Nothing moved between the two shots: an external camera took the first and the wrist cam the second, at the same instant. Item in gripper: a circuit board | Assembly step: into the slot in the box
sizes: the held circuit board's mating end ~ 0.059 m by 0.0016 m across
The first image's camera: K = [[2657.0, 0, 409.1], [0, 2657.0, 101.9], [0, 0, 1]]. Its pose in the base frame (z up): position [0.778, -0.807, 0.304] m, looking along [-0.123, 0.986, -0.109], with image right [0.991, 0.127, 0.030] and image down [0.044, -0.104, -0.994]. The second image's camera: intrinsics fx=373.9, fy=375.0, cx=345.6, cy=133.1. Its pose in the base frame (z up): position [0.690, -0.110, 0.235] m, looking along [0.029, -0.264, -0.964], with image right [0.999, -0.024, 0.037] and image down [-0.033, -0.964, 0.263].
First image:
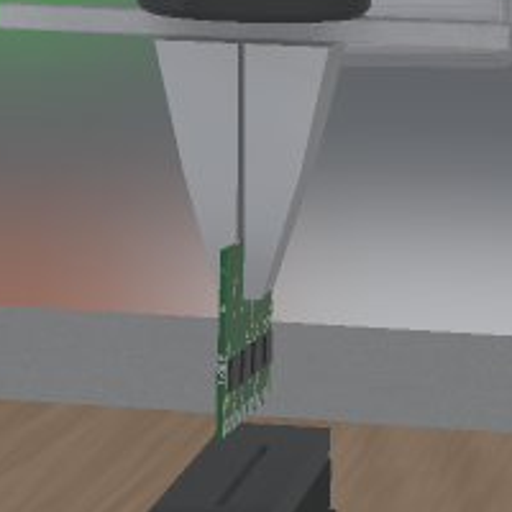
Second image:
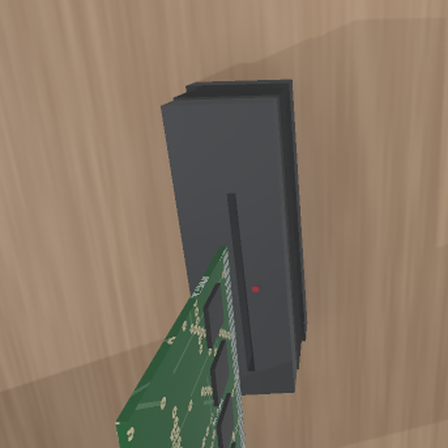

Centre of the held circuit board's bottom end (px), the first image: (243, 418)
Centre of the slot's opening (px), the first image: (243, 474)
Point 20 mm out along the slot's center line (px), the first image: (245, 394)
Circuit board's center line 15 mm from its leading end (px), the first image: (245, 356)
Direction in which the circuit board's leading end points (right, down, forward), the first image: [-0.03, 1.00, 0.05]
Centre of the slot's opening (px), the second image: (242, 288)
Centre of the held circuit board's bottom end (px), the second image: (234, 351)
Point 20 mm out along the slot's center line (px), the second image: (222, 344)
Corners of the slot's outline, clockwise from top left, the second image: (226, 194), (235, 194), (255, 370), (247, 371)
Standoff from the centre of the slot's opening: 15.6 mm
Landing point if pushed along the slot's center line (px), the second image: (247, 308)
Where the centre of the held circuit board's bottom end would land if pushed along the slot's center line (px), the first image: (242, 481)

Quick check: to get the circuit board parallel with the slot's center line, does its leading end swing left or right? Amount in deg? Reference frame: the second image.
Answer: 2 degrees left

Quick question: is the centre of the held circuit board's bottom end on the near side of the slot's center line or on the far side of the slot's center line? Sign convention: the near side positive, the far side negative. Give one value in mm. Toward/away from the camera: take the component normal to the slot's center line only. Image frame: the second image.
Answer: -5.9

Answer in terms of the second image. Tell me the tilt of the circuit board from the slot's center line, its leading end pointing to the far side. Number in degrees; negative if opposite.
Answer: 3

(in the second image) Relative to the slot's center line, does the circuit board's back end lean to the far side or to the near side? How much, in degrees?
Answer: 3 degrees to the near side
